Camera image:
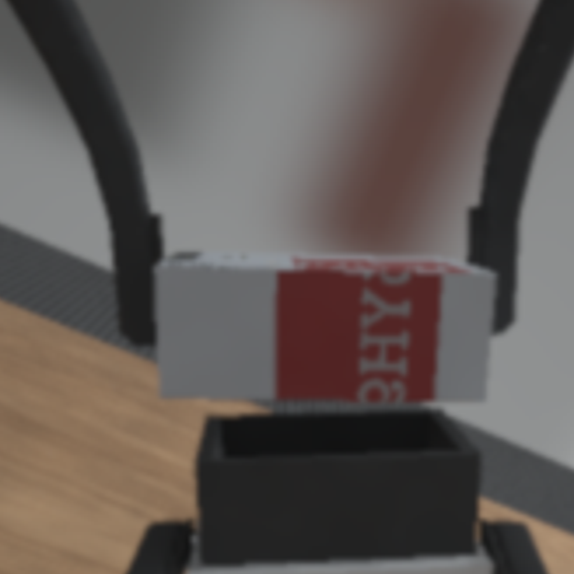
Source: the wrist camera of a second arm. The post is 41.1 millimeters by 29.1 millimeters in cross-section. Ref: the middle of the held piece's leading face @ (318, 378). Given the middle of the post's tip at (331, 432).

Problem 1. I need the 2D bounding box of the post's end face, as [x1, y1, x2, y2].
[194, 408, 481, 463]

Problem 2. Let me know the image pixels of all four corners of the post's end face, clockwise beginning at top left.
(205, 414), (441, 408), (481, 453), (194, 463)

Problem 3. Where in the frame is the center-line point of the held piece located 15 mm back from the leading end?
(320, 282)

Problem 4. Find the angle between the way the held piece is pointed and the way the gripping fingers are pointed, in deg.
3°

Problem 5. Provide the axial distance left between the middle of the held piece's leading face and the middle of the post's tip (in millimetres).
8 mm

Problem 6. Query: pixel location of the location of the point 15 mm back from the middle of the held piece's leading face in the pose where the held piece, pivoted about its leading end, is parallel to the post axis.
(316, 282)

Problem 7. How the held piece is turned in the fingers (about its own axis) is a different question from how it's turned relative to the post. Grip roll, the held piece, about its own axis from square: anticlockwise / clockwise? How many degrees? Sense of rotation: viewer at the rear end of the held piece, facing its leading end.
Clockwise, 1°

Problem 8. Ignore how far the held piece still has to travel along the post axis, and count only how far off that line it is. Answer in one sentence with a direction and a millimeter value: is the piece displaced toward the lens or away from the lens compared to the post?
It is displaced 5 mm away from the lens.

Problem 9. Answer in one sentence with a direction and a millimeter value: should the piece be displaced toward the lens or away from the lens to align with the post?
It should be displaced 5 mm toward the lens.

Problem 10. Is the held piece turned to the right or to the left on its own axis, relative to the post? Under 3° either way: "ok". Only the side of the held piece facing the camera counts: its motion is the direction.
ok

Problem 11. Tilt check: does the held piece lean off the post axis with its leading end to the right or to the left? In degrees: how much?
Left, 2°

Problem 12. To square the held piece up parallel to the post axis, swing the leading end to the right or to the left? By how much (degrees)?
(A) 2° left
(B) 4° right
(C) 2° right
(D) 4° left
C
